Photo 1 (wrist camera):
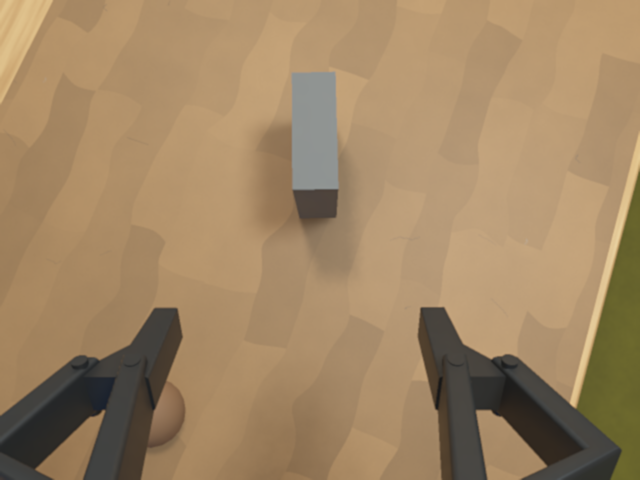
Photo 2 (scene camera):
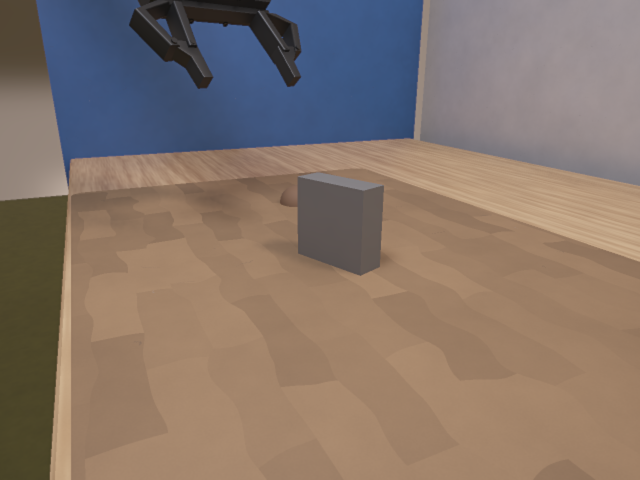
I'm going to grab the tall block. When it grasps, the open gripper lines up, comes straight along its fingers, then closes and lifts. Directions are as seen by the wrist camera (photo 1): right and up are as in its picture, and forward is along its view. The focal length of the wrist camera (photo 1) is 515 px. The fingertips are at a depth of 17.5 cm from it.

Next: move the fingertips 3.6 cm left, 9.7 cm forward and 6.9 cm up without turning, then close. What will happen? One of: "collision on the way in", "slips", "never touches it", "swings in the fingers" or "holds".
collision on the way in

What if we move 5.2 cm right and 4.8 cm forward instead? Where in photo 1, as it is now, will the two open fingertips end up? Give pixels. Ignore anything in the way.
(330, 305) and (518, 304)

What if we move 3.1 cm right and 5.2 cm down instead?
(272, 475) and (511, 476)

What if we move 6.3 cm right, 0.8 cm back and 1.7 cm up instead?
(367, 276) and (618, 275)

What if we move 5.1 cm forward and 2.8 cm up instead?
(212, 241) and (396, 240)

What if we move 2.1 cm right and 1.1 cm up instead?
(241, 292) and (480, 291)

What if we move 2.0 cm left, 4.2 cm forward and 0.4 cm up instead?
(159, 297) and (351, 296)

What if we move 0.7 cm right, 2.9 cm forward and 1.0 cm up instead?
(218, 285) and (422, 285)

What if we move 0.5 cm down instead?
(180, 337) and (418, 337)
